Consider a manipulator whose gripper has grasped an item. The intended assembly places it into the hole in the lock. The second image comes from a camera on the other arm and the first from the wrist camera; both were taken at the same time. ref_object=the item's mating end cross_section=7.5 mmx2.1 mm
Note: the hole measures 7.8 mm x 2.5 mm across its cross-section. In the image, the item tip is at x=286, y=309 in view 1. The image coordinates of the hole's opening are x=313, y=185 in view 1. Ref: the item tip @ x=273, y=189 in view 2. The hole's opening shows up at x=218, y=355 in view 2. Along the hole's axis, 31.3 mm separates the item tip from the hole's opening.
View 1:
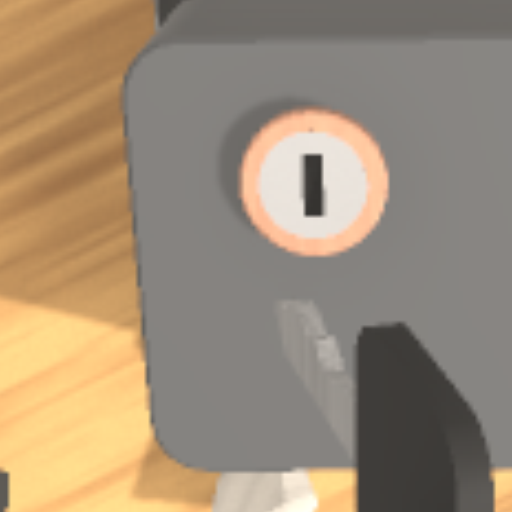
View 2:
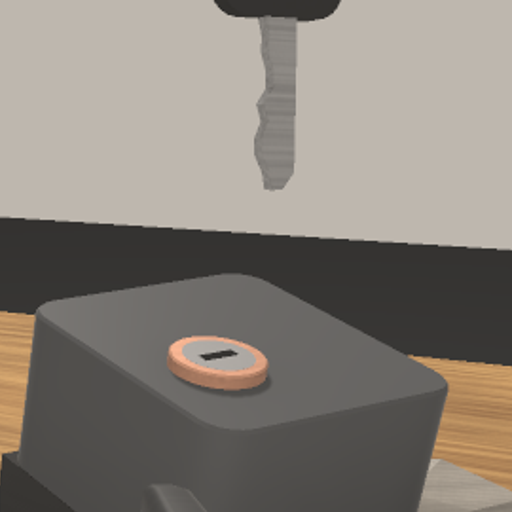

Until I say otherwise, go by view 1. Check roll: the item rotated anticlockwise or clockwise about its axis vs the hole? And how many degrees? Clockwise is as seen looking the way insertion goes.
clockwise, 1°
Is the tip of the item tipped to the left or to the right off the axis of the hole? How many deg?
left, 21°
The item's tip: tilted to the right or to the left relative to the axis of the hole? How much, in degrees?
left, 21°
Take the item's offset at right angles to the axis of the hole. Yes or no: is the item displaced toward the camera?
No
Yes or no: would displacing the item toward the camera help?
Yes
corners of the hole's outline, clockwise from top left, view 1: x=301, y=154, x=321, y=154, x=324, y=216, x=304, y=216
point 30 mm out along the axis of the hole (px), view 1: x=291, y=259
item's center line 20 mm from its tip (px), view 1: x=340, y=391
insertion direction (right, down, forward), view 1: [0.02, -0.43, 0.90]
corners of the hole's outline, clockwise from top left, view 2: x=197, y=355, x=230, y=349, x=239, y=354, x=206, y=361
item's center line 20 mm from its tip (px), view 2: x=275, y=73
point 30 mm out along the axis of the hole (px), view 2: x=246, y=198
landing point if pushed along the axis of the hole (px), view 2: x=242, y=352
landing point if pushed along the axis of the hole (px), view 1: x=309, y=226
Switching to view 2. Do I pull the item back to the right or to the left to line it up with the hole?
left
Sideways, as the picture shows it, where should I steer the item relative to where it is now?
Further left
